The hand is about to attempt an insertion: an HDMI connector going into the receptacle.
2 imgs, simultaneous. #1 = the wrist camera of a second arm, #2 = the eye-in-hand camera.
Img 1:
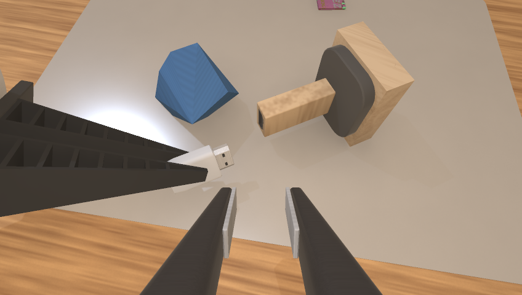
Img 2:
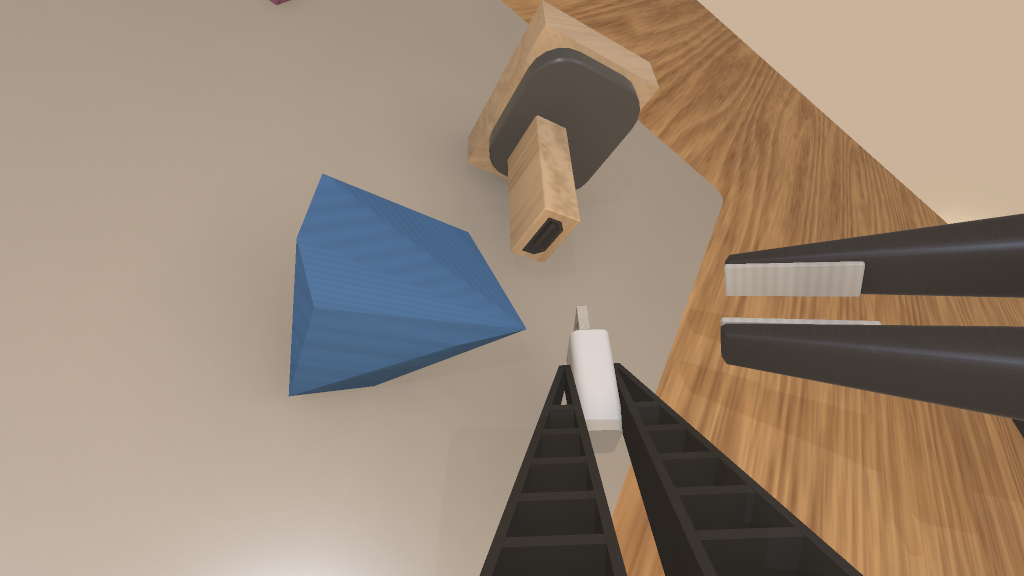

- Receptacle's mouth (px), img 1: (260, 120)
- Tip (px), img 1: (231, 154)
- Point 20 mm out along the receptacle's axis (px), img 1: (229, 132)
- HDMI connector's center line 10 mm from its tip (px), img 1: (214, 161)
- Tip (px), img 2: (582, 318)
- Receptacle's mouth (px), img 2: (544, 237)
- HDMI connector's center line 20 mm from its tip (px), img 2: (591, 381)
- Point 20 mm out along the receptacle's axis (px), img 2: (549, 290)
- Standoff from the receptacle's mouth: 24 mm
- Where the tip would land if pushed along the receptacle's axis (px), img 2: (573, 254)
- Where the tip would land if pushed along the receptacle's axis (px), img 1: (269, 139)

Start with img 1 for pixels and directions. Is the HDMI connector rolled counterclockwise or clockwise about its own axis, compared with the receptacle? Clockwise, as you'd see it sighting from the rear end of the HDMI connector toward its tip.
Counterclockwise

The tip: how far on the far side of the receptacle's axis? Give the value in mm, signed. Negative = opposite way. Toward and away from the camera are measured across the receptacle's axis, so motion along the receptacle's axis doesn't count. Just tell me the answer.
-3

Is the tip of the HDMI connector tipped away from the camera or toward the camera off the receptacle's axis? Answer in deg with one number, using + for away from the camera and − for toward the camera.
0

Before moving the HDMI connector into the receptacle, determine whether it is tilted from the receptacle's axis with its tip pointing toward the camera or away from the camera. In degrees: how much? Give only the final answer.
0°

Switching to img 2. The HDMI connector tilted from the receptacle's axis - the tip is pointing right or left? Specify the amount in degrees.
0°
